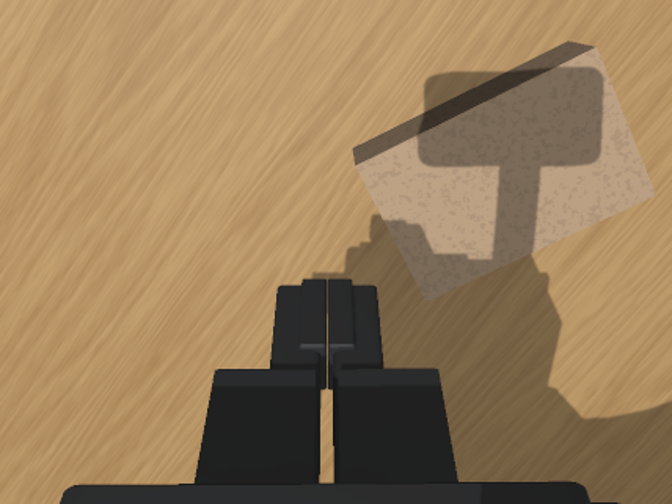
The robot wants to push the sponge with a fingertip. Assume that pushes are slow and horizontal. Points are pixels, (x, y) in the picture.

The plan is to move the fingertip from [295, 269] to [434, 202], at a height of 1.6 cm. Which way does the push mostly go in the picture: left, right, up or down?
right

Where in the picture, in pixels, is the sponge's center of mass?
[497, 170]

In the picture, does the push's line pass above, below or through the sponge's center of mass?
Through it

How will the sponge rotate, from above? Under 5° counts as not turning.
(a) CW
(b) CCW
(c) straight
c
